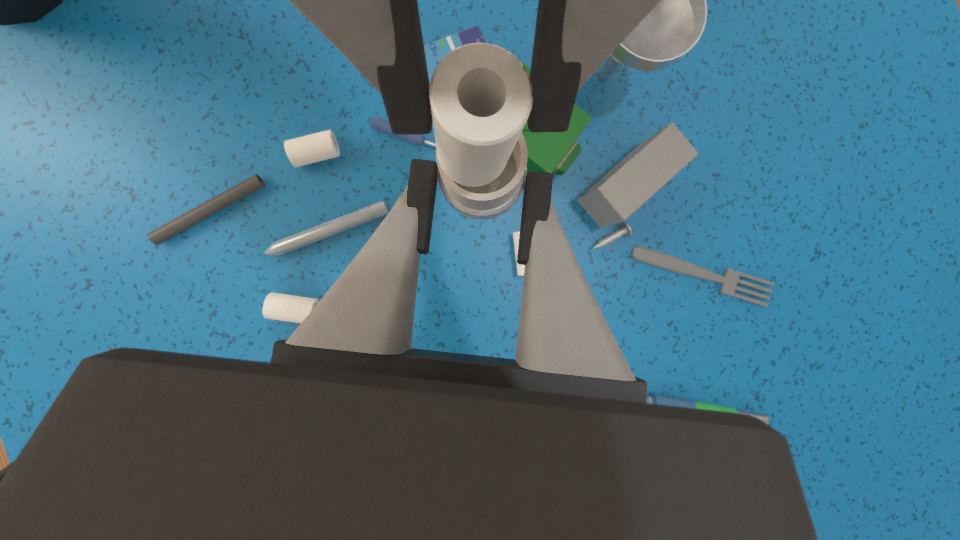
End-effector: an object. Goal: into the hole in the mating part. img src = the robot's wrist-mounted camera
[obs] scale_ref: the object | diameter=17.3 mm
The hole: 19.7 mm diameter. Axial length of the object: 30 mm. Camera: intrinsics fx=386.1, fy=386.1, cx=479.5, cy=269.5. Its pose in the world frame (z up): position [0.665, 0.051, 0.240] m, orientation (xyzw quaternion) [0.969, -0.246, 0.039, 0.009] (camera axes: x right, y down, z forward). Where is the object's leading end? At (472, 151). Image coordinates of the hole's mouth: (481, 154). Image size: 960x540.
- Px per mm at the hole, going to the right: 4.0
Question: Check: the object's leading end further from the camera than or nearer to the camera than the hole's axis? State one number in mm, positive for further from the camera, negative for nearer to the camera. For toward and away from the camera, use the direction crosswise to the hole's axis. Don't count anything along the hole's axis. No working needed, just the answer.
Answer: -0.4
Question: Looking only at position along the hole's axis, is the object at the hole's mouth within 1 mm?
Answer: No
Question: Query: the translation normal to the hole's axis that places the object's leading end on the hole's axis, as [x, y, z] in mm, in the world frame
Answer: [2.1, -0.6, 0.2]
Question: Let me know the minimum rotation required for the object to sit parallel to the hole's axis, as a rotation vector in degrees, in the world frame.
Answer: [-2, -4, 0]
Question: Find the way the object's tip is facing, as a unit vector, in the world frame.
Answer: [0.00, -0.02, -1.00]
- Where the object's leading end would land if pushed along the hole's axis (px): (473, 156)
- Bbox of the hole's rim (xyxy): [443, 116, 520, 193]
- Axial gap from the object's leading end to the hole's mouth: 4.5 mm
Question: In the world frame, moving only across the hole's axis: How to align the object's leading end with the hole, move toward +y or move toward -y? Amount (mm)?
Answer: -y, 0.6 mm
